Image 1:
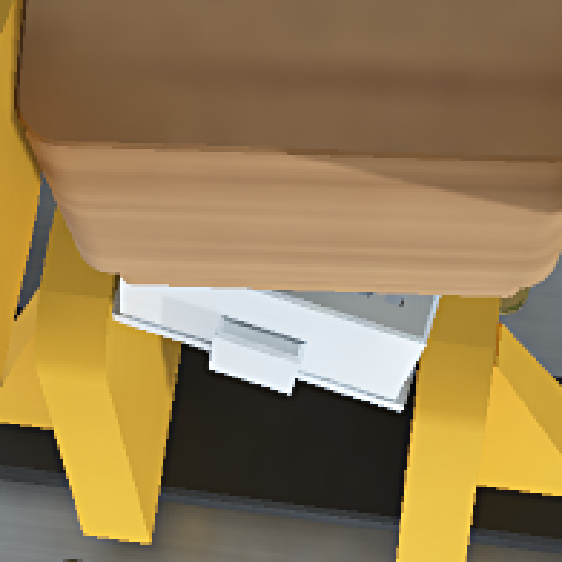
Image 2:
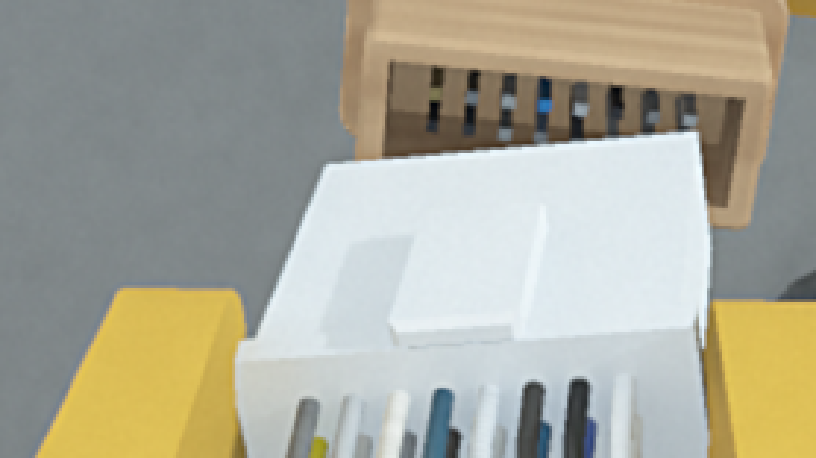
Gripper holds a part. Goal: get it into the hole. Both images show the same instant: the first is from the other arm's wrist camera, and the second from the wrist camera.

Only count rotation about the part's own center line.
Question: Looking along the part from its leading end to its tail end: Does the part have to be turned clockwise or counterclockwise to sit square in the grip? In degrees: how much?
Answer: counterclockwise, 9.4°
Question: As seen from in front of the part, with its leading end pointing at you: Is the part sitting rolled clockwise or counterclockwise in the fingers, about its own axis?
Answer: clockwise
